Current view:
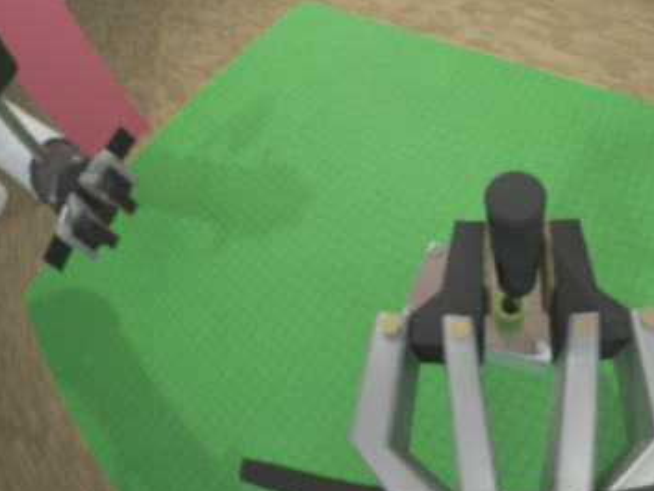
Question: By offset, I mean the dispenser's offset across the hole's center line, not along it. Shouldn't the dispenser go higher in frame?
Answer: Yes

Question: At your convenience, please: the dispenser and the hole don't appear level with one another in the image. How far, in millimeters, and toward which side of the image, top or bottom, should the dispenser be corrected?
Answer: Toward the top, 1.7 mm

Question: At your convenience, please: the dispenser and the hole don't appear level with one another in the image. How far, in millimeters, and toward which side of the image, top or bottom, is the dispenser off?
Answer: Toward the bottom, 1.7 mm

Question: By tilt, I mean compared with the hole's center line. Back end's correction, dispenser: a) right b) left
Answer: a

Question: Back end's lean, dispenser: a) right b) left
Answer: b

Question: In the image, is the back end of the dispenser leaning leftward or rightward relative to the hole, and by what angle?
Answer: Leftward, 2.9°

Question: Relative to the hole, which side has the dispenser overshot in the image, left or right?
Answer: Right

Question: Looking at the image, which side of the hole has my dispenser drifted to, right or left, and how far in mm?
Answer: Right, 2.5 mm

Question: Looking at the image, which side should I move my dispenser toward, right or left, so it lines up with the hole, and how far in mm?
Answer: Left, 2.5 mm
